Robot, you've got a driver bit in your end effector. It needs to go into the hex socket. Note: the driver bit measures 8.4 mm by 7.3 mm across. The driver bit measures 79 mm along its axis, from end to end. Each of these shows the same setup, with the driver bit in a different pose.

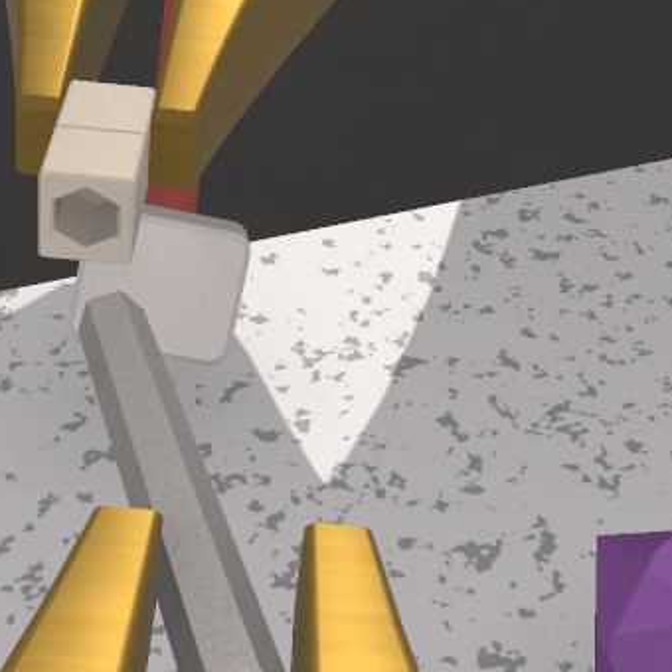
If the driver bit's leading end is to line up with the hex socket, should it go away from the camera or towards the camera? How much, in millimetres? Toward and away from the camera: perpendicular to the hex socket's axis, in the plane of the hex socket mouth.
5.1 mm towards
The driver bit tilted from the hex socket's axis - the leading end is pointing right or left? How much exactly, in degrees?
13.8 deg left
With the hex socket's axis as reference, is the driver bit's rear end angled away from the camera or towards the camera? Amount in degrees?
15.5 deg towards
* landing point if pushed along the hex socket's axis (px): [123, 261]

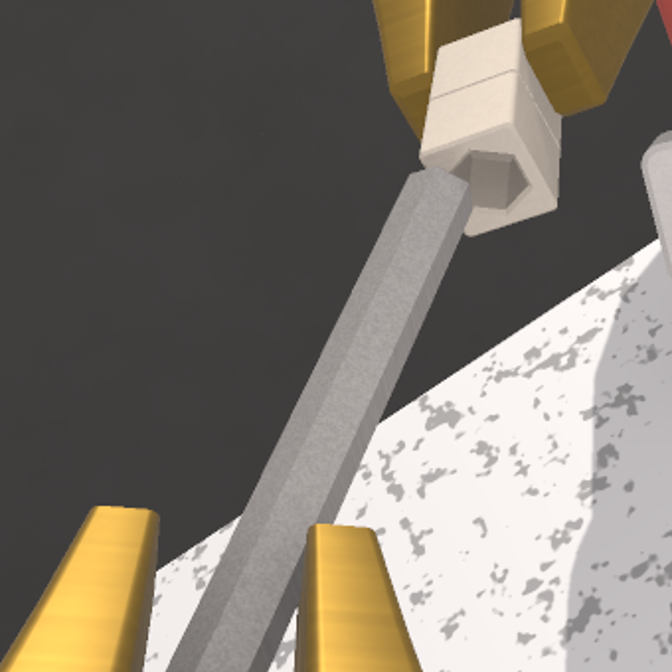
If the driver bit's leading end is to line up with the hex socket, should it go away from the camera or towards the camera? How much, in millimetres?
0.7 mm towards
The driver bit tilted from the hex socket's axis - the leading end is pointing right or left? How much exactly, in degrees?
12.9 deg right
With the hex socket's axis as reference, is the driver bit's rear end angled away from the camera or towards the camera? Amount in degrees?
11.5 deg away
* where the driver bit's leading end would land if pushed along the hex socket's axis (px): [443, 182]

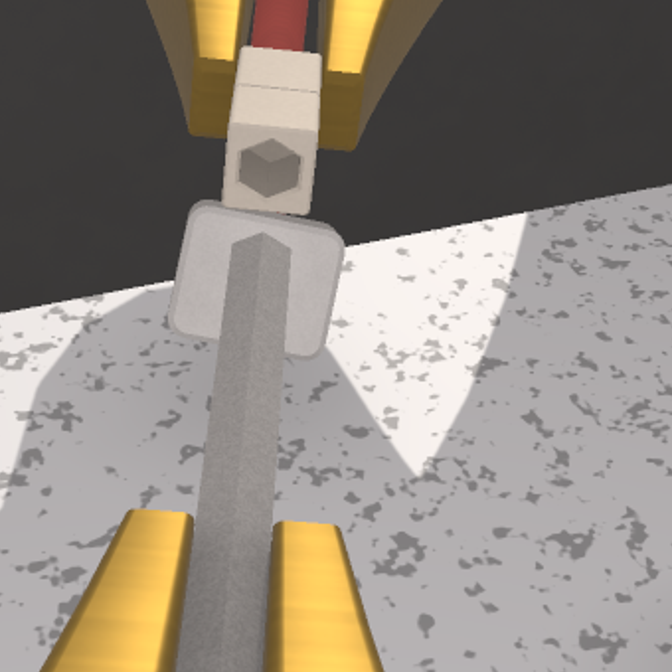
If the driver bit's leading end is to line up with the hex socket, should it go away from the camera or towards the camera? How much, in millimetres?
0.0 mm
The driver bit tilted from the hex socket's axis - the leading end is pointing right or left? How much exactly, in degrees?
0.0 deg
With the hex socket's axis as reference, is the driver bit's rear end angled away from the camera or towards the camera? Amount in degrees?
0.0 deg
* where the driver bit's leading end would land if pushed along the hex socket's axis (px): [269, 171]

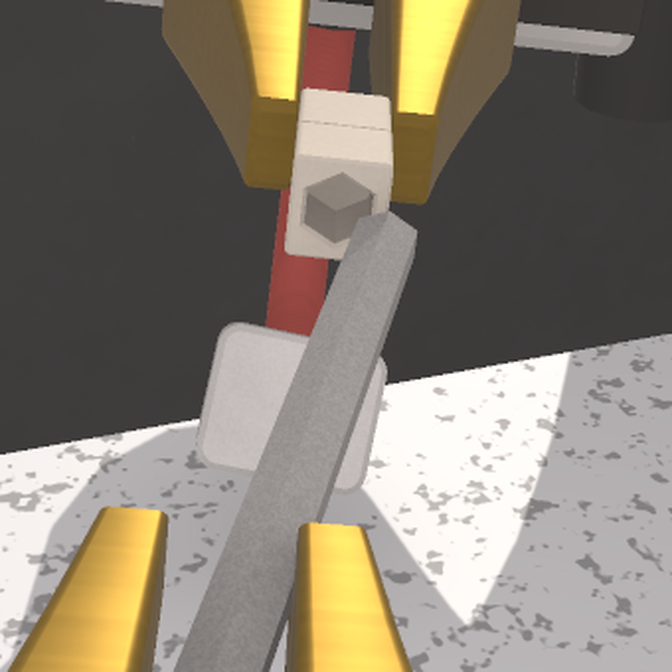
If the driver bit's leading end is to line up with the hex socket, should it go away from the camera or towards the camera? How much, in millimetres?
2.4 mm towards
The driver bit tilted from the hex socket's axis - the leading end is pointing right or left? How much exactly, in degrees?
14.3 deg right
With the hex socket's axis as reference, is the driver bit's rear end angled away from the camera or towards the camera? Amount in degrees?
13.2 deg away
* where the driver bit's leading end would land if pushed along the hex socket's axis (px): [387, 228]

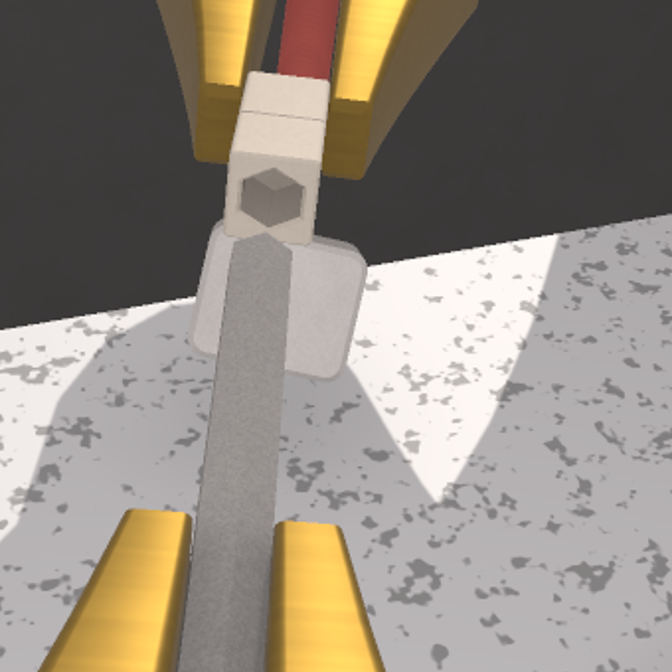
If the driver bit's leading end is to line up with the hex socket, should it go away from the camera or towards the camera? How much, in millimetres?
1.5 mm away
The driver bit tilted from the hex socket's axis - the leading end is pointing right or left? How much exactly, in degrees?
2.2 deg left
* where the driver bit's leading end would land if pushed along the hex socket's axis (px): [272, 191]

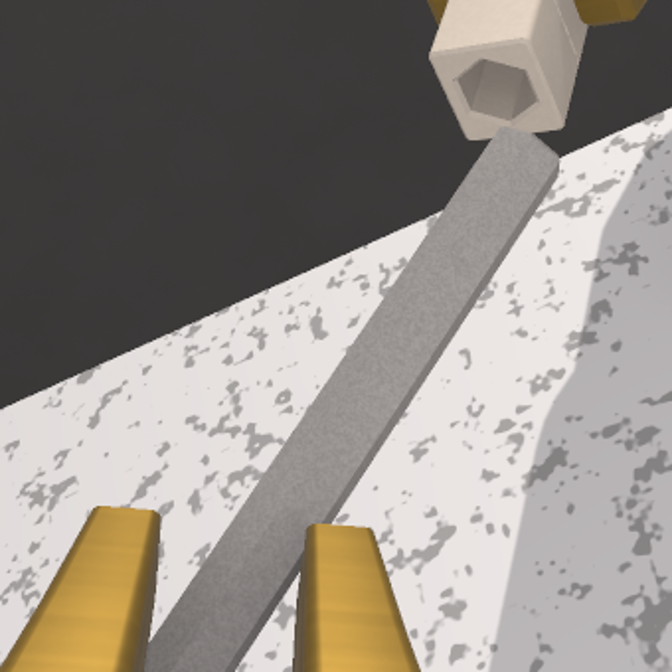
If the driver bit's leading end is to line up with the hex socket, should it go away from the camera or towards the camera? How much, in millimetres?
3.0 mm away
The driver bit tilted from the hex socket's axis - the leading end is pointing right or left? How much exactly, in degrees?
17.1 deg right
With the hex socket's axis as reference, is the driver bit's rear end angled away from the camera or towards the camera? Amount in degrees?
23.4 deg away
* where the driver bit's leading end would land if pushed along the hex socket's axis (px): [547, 86]

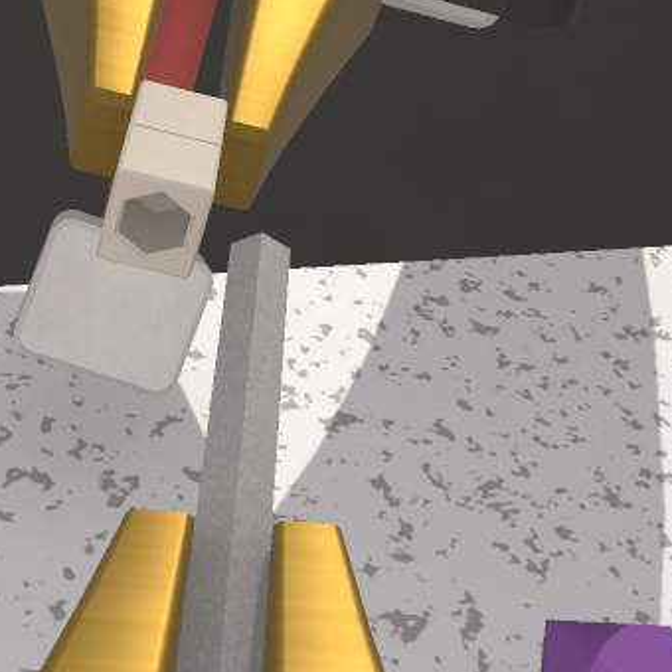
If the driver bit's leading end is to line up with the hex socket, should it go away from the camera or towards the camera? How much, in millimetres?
1.9 mm towards
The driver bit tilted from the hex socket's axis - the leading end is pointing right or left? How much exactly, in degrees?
0.1 deg left
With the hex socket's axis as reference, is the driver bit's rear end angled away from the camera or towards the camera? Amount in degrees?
0.0 deg
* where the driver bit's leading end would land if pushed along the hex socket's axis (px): [259, 254]

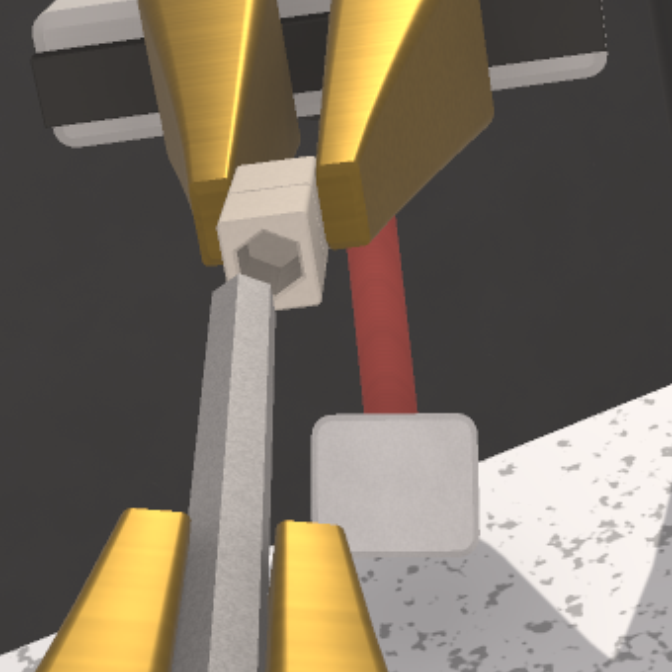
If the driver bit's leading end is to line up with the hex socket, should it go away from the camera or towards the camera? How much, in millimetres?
0.6 mm towards
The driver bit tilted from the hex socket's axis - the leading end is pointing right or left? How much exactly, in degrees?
5.1 deg left
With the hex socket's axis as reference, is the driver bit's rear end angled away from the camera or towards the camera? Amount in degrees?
3.7 deg away
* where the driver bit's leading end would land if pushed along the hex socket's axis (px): [253, 265]
